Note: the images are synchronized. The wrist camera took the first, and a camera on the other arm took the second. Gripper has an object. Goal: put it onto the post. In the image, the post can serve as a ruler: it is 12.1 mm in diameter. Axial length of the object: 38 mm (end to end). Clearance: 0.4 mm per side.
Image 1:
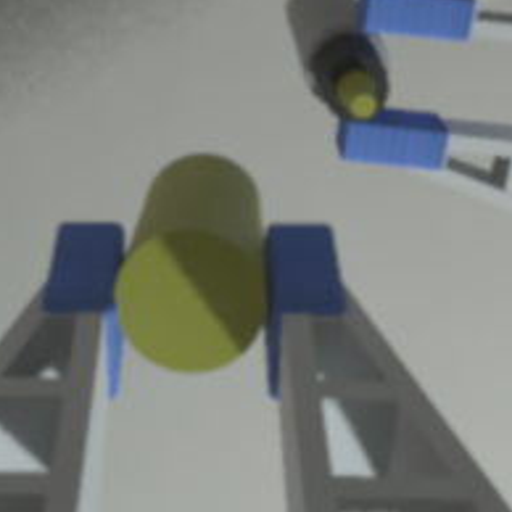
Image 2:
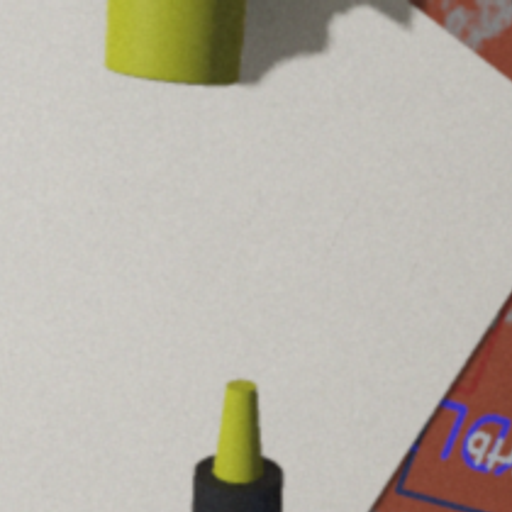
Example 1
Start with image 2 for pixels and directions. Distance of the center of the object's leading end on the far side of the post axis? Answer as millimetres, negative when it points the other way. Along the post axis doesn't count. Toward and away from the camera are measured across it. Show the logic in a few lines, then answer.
Image 2: leading end at (172, 75), post at (241, 385)
Image 1: leading end at (203, 210), post at (363, 106)
Let g be the gap along the axis, d the offset away from image 2's camera, and s the offset to the right in image 2
s ≈ -8.6 mm
In image 2 it looks 35.5 mm out along the axis: 0.93 g + 0.37 d + 0.01 s = 35.5
In image 1 it looks -24.9 mm across the axis (right is positive): -0.87 d + 0.5 s = -24.9
Solving: g = 28.8 mm, d = 23.7 mm
Answer: 23.7

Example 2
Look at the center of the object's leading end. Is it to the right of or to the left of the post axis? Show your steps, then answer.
Leading end at (172, 75), post at (241, 385)
Gap along the axis ≈ 28.9 mm
Pushed straight on, it lands at (172, 316)
Its miss has a component of 69.4 px to the left
Scale that way ≈ 8.08 px/mm
Offset = 69.4 / 8.08 = 8.6 mm
Answer: Left

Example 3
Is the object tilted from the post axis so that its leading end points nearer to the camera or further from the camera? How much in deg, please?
2 degrees nearer
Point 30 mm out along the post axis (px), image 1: (388, 164)
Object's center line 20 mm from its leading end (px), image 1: (197, 253)
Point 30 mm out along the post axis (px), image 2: (251, 99)
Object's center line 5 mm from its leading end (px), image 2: (175, 27)
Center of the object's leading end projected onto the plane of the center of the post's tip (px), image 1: (205, 150)
